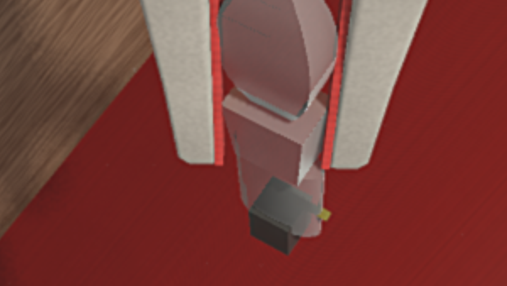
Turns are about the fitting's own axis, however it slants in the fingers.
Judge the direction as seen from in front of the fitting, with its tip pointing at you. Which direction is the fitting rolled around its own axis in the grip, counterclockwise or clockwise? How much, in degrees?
Counterclockwise, 29 deg
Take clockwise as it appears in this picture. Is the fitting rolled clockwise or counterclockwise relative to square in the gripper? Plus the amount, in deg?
Clockwise, 29 deg
